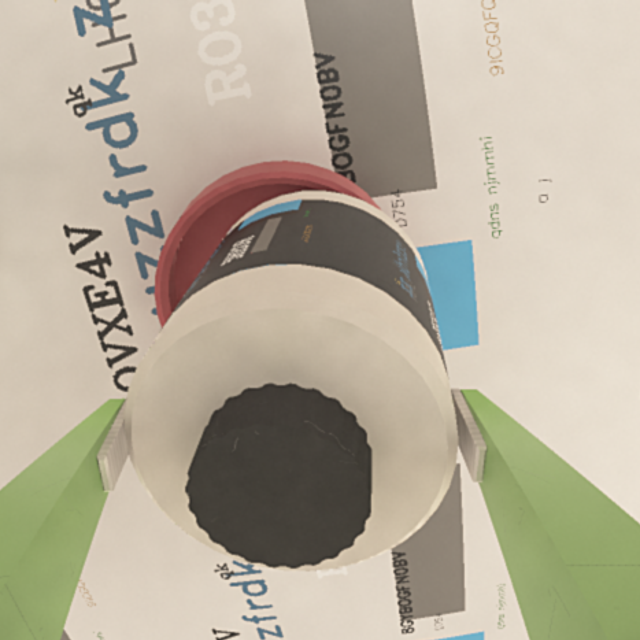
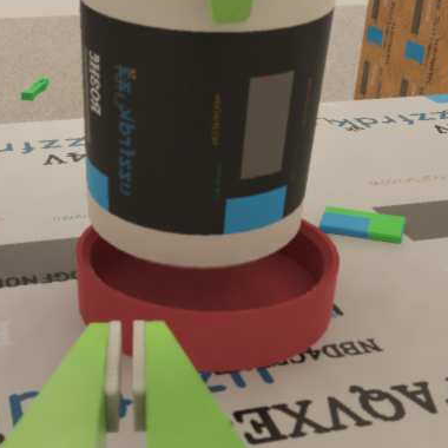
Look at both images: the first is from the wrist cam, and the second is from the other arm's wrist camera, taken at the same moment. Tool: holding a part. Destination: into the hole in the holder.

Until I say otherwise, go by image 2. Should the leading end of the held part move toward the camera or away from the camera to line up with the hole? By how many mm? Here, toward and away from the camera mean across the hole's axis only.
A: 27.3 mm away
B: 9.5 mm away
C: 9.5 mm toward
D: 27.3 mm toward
C
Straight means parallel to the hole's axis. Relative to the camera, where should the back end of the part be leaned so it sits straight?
Away from the camera
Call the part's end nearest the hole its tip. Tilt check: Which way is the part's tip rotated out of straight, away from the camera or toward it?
The tip is rotated 6° away from the camera.
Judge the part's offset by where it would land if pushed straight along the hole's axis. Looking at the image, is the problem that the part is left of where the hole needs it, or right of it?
It's left of it.
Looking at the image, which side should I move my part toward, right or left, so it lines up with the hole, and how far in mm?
Right, 4.0 mm
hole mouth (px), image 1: (281, 298)
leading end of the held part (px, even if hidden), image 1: (317, 296)
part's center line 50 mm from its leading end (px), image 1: (299, 389)
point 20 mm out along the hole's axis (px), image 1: (279, 328)
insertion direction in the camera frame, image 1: [-0.02, -0.51, 0.86]
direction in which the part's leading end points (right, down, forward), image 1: [0.08, -0.51, 0.86]
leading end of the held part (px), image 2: (193, 214)
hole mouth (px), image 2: (206, 247)
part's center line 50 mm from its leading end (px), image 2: (204, 32)
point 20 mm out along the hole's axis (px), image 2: (210, 178)
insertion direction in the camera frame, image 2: [-0.01, 0.85, 0.53]
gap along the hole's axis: 5.4 mm
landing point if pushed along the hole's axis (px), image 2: (193, 232)
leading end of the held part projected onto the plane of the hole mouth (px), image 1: (317, 289)
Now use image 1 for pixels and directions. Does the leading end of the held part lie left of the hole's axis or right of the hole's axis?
right
